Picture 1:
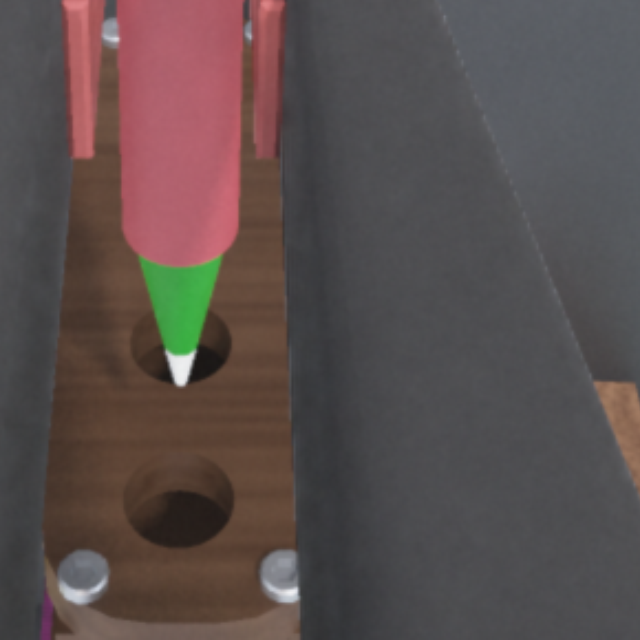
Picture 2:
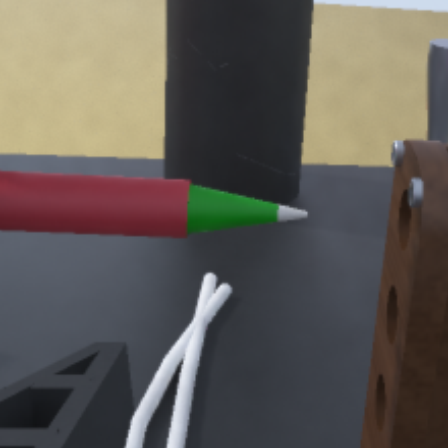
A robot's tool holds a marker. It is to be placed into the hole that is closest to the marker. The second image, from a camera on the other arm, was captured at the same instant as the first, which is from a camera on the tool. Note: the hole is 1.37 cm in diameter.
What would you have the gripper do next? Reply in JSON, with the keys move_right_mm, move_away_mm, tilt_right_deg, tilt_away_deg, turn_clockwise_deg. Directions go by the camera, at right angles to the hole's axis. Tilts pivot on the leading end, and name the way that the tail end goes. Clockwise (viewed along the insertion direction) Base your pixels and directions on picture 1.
{"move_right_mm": -0.3, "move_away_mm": 0.0, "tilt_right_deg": 0, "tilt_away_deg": 0, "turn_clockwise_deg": 0}
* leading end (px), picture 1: (180,381)
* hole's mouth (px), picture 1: (178,499)
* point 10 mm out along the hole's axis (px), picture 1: (178,446)
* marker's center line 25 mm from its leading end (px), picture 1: (180,227)
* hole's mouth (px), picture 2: (404,219)
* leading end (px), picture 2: (307,214)
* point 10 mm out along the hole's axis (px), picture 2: (359,217)
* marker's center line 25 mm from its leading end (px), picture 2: (191,209)
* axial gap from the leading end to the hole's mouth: 21.7 mm
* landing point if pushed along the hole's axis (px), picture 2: (404,219)
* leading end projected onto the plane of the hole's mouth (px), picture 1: (181,499)

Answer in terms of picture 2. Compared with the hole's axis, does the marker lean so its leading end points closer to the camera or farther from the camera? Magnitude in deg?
0°
